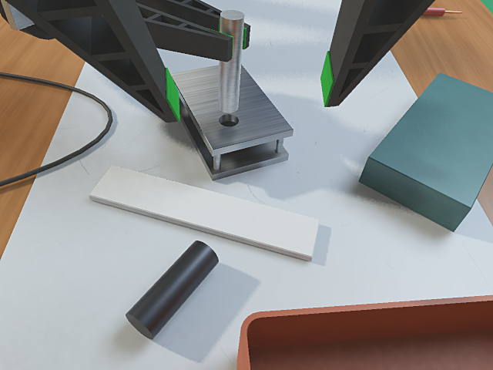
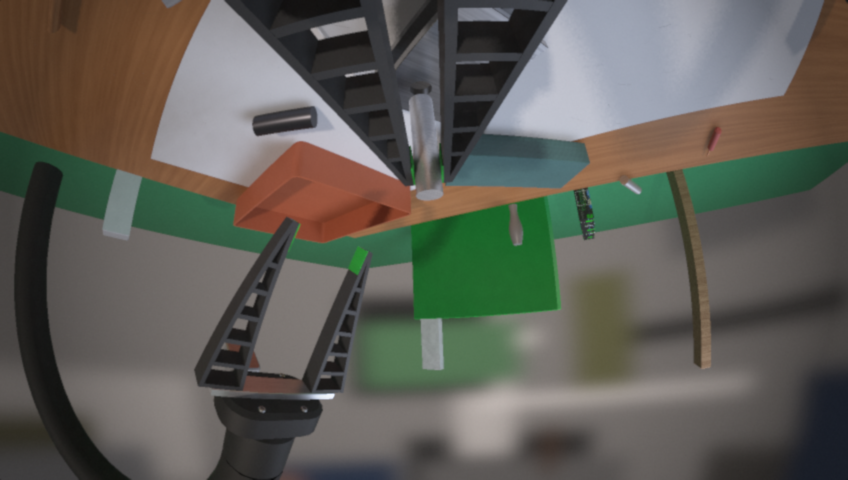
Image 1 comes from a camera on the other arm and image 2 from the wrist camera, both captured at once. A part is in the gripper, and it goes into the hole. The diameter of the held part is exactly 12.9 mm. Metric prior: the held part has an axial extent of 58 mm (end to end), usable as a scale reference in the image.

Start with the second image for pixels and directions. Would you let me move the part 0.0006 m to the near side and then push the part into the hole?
No. That move goes the wrong way. Tilt the part's tail end 2° left, pivoting on its leading end. Shift the part 0.0006 m to the far side. Then push it straight in.

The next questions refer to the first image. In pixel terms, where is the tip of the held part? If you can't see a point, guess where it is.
[228, 107]

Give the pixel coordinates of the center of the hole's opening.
[228, 120]

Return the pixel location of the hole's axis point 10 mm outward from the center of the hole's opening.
[229, 107]

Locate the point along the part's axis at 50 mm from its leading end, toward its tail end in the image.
[231, 28]

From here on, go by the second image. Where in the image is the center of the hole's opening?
[420, 88]

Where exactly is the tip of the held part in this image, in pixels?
[420, 101]

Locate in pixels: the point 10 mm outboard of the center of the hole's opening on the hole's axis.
[421, 101]

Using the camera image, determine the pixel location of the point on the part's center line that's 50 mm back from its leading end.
[428, 180]

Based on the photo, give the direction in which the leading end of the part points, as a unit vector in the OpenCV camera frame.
[-0.08, -0.97, 0.25]

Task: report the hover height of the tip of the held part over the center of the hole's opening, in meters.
0.0105 m

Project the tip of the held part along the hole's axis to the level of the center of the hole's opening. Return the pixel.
[419, 88]

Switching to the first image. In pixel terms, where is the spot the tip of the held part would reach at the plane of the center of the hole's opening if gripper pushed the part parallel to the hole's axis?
[227, 120]
